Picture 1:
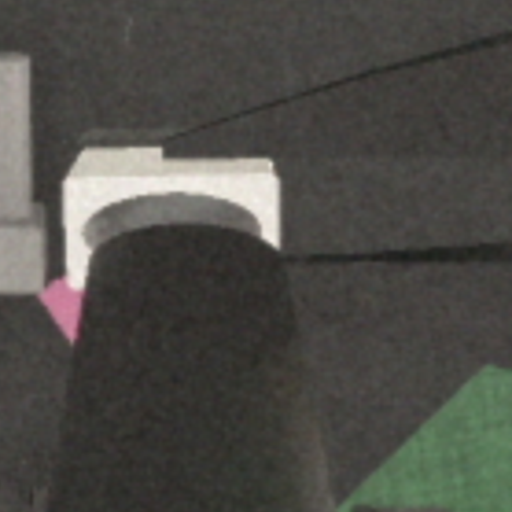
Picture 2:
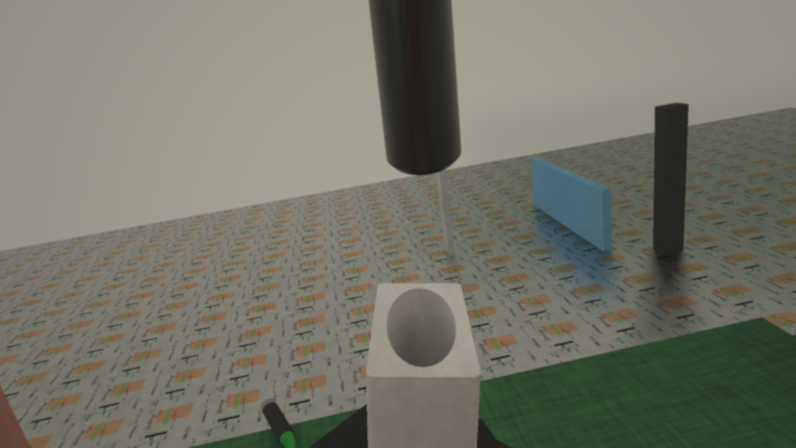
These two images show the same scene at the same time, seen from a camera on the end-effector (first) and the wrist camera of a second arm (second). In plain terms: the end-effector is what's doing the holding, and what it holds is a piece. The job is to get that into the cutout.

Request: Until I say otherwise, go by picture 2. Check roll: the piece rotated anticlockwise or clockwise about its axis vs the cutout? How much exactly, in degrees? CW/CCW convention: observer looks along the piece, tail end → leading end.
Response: Clockwise, 1°

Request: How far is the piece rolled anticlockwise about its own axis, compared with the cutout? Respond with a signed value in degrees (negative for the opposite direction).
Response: -1

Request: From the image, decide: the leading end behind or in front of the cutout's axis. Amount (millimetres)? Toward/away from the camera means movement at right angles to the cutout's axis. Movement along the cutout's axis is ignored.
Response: In front, 2.2 mm

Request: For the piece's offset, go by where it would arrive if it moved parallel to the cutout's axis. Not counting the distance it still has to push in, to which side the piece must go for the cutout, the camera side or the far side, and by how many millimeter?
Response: To the far side, 2.2 mm.

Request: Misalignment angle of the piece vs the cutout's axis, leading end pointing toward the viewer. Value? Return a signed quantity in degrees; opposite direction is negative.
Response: 0
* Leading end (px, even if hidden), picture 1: (186,262)
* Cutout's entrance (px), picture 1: (171,232)
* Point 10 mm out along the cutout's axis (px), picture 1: (171,242)
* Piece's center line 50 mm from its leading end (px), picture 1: (187,384)
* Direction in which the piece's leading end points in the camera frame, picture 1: [-0.01, -0.43, 0.90]
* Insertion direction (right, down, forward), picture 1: [0.00, -0.34, 0.94]
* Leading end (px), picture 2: (424,156)
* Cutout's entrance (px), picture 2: (421,321)
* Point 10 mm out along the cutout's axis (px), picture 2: (421,268)
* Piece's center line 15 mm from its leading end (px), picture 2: (414,50)
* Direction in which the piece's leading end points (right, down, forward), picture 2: [0.10, 0.94, 0.32]
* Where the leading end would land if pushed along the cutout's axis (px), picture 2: (422,328)
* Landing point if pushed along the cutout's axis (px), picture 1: (186,231)
